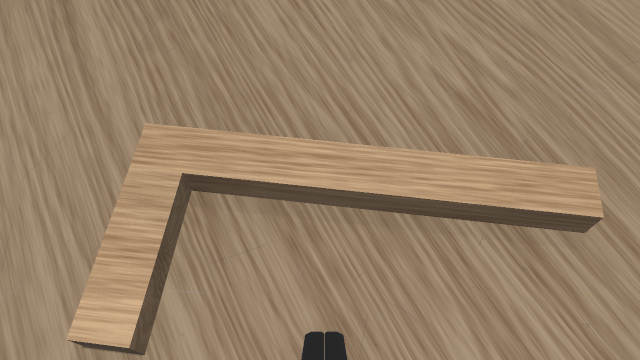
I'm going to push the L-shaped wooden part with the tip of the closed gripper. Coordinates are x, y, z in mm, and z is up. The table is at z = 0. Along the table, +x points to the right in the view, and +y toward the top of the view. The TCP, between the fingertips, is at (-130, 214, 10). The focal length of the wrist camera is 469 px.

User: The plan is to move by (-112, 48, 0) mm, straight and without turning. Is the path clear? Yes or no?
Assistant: No

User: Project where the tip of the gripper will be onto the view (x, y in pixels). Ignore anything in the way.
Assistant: (13, 201)
